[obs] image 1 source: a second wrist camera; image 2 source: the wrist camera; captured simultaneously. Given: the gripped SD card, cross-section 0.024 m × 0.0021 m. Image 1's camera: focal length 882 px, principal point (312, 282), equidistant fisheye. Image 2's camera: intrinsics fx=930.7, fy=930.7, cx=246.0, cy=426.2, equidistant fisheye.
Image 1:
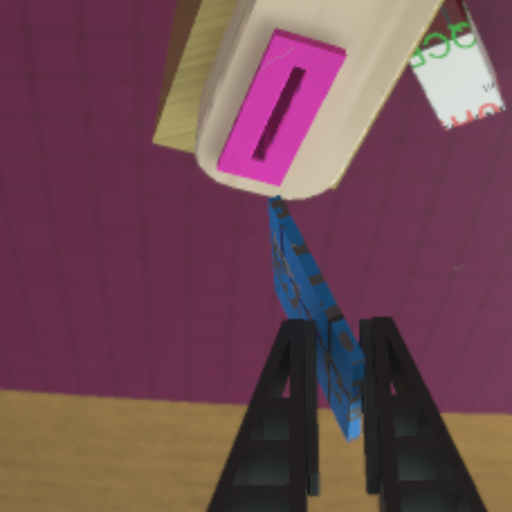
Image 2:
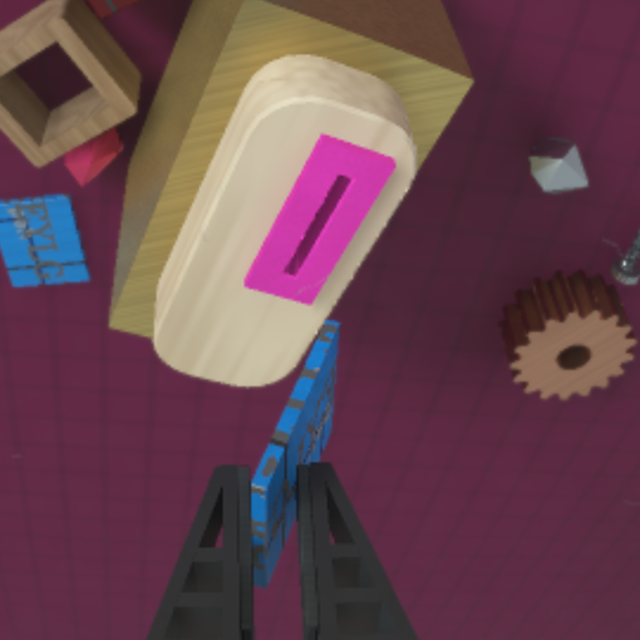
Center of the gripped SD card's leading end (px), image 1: (277, 244)
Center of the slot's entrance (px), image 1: (277, 116)
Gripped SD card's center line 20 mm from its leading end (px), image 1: (324, 340)
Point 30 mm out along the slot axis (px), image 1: (275, 232)
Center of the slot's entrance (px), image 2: (316, 229)
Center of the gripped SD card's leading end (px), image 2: (329, 377)
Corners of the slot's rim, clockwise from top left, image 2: (339, 176), (352, 180), (295, 277), (283, 274)
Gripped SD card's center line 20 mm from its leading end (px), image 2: (287, 474)
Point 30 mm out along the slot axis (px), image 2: (329, 352)
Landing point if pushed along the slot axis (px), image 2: (314, 235)
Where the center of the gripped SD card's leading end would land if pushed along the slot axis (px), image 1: (278, 110)
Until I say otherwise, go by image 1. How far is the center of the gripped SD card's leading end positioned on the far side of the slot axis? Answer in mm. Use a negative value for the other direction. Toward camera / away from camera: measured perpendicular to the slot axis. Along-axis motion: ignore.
-1
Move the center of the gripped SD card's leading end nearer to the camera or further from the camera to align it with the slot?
Further
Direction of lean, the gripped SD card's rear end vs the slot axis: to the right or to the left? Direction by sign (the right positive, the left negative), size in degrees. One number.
21
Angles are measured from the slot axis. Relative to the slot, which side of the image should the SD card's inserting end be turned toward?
Right
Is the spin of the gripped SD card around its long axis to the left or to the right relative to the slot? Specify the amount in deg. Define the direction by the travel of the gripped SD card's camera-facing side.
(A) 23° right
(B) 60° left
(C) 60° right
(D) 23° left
D
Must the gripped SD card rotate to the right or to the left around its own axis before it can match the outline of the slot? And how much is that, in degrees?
23° right
